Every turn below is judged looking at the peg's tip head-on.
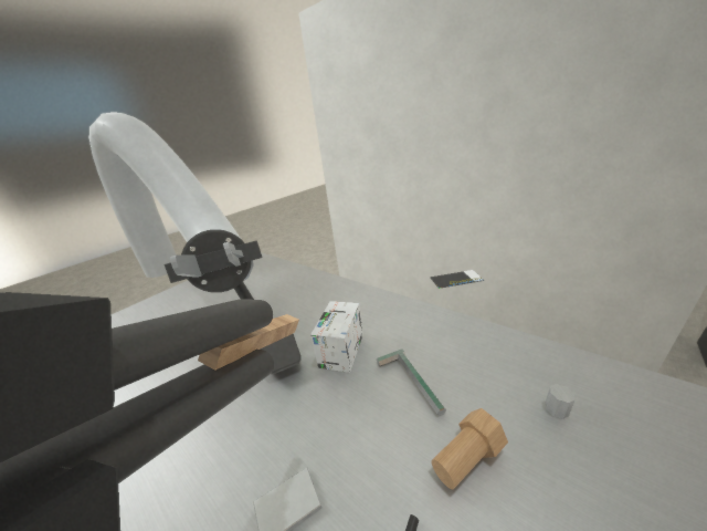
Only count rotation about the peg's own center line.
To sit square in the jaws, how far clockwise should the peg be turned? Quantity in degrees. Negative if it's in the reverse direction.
19.2

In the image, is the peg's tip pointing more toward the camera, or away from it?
away
